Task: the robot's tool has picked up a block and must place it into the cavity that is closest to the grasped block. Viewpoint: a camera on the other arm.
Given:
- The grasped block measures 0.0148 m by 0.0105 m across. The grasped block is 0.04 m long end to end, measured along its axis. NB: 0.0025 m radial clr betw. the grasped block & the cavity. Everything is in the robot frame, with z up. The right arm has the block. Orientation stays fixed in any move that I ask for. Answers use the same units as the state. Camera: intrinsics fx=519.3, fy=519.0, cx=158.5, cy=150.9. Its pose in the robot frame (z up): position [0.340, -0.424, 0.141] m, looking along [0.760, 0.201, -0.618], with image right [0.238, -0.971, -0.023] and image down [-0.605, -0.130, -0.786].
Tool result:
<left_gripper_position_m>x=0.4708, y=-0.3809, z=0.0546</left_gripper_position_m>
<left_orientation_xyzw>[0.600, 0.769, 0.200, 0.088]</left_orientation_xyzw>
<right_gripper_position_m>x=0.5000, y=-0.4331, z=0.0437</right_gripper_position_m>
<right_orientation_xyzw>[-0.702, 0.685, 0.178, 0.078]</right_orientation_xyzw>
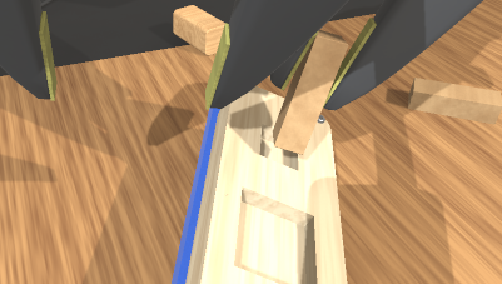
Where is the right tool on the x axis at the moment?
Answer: 0.5000 m

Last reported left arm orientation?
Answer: [0.600, 0.769, 0.200, 0.088]

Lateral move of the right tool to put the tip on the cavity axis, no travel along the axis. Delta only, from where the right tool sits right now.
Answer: x=0.0051, y=0.0001, z=-0.0001

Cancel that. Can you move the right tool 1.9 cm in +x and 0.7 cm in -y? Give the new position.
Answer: x=0.5190, y=-0.4401, z=0.0437
